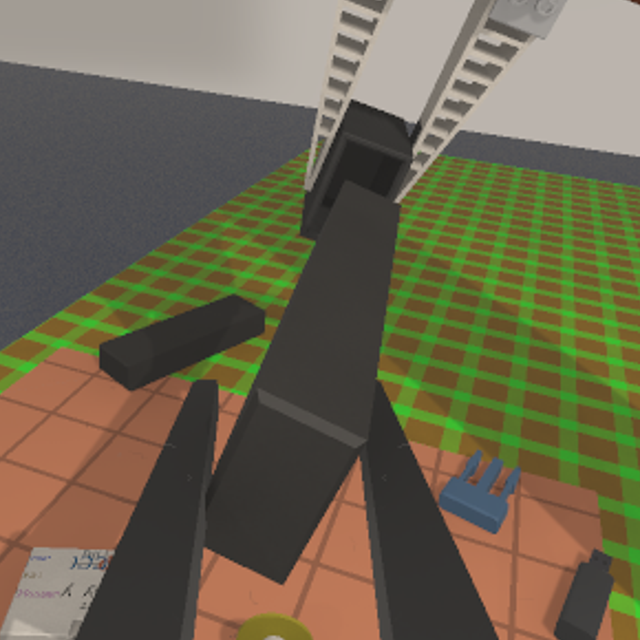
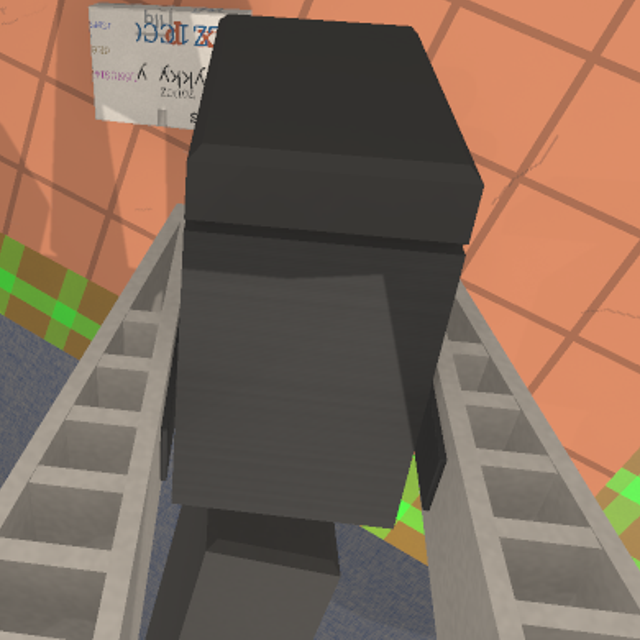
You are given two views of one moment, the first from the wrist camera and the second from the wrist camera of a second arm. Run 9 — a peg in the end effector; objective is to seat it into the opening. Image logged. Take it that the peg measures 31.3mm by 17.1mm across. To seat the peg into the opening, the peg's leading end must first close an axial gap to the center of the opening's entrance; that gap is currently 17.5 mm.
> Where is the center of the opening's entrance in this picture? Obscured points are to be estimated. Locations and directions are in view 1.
[355, 198]

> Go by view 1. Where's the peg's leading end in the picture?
[350, 237]

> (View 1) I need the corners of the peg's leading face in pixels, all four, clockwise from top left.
[348, 183], [395, 205], [353, 288], [308, 267]

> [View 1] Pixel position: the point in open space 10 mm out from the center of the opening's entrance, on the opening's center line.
[355, 211]

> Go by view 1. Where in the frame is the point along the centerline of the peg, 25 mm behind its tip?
[340, 271]

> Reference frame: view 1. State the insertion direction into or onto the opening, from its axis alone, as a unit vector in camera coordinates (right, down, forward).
[0.07, -0.42, 0.90]

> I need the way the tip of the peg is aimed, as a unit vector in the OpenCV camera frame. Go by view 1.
[0.19, -0.33, 0.92]

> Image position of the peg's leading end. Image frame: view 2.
[272, 463]

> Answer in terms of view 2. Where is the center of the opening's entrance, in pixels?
[281, 394]

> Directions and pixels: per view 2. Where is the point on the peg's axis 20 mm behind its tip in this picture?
[240, 557]

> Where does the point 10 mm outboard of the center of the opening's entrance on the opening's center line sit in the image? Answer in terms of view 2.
[273, 451]

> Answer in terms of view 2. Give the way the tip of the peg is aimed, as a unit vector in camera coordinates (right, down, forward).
[0.18, -0.85, -0.49]

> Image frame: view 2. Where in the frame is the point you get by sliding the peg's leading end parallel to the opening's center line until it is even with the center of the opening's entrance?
[285, 368]

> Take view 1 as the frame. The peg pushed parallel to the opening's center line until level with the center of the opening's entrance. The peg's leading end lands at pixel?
[350, 212]

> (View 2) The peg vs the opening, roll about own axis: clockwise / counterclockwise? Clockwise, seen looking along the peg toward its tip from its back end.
clockwise

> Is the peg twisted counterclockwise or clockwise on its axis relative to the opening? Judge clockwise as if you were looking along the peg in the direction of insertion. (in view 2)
clockwise

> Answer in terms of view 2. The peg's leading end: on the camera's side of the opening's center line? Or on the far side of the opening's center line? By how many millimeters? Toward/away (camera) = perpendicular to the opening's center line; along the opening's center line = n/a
4.9 mm to the far side

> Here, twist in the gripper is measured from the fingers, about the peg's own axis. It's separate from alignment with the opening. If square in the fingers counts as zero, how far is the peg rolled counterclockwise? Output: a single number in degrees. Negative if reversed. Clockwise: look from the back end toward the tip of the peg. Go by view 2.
-23

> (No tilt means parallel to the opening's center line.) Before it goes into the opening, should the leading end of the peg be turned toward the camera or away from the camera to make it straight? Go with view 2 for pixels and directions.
toward

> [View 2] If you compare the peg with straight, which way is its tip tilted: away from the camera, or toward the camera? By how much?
Away from the camera, 3 degrees

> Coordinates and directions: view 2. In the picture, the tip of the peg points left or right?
right

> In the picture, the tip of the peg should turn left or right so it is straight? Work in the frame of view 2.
left

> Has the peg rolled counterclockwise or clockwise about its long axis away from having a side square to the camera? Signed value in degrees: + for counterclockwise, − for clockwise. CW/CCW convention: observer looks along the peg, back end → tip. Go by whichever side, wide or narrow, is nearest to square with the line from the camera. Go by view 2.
-15
